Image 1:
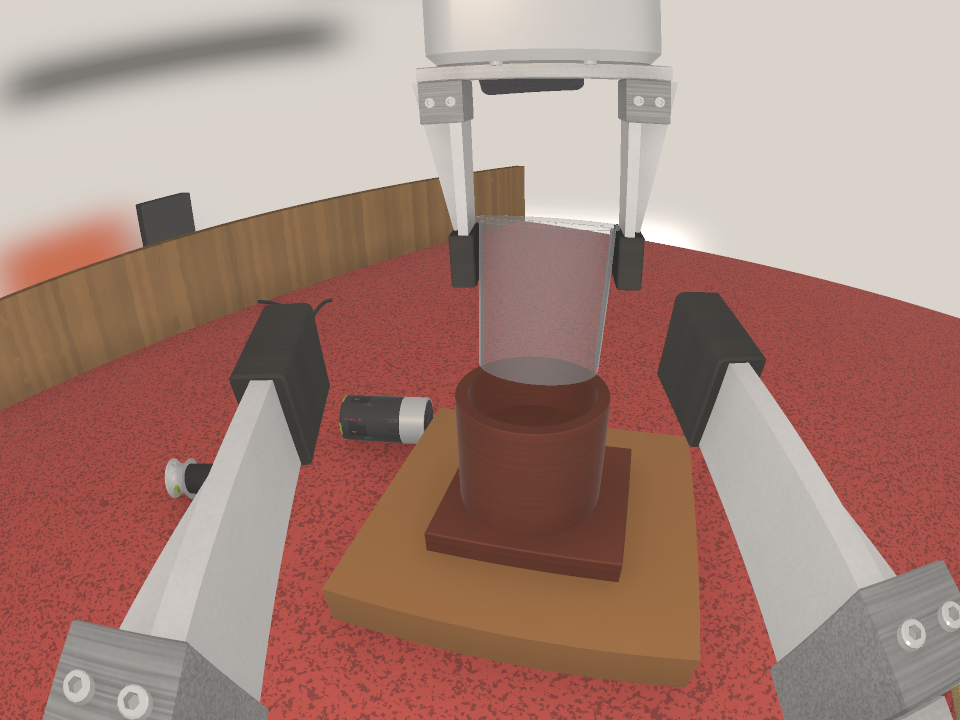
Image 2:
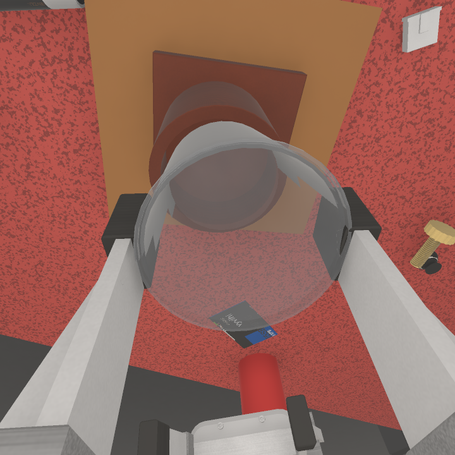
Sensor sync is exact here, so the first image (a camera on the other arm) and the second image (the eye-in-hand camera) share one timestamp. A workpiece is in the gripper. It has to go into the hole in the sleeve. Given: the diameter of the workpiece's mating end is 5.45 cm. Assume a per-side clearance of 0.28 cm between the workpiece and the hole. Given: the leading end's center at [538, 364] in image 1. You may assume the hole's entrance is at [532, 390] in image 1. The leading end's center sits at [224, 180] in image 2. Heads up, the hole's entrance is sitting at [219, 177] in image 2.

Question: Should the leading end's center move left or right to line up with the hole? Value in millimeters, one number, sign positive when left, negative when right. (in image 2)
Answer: 2
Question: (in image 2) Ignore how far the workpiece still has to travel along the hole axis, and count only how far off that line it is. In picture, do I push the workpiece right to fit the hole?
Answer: No
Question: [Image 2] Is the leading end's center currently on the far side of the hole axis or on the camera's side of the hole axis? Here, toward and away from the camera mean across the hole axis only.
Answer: Camera's side
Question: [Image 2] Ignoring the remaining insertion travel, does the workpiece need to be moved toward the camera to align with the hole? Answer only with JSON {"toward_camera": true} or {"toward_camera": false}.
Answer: {"toward_camera": false}
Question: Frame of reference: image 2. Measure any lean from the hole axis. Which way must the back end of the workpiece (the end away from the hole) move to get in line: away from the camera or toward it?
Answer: Away from the camera
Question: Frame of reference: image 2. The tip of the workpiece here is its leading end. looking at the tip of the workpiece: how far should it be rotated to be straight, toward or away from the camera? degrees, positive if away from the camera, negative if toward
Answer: -9°
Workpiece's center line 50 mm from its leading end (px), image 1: [545, 255]
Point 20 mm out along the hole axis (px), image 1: [533, 351]
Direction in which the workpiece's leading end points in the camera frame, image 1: [-0.04, 0.95, 0.30]
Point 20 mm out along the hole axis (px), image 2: [220, 197]
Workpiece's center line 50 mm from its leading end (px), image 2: [238, 226]
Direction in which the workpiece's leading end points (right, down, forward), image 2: [-0.10, -0.45, 0.89]
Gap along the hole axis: 11 mm
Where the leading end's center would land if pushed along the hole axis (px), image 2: [223, 170]
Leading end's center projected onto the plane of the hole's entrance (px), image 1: [538, 386]
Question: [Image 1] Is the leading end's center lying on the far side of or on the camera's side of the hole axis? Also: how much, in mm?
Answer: Far side, 4 mm
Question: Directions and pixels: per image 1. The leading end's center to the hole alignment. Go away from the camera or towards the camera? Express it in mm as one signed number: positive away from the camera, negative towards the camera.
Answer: -4
